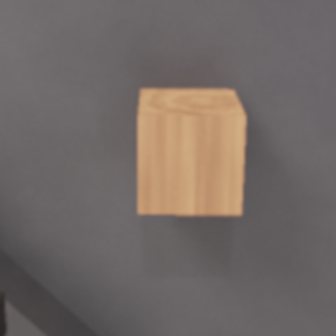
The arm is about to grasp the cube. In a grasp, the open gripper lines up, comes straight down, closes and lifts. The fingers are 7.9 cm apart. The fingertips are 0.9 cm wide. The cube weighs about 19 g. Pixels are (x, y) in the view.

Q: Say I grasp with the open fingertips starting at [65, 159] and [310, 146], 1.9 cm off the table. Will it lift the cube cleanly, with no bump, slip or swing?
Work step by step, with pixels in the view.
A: Way in: clear.
The fingers overlap it by 1.3 cm from their tips.
Width at the pads: 3.1 cm
Once gripped, the pads press on it head-on.
Weight: about 19 g
Center of mass: [188, 148], 0.1 cm horizontally from the middle of where it's gripped
The pads can hold that.
Answer: Yes.
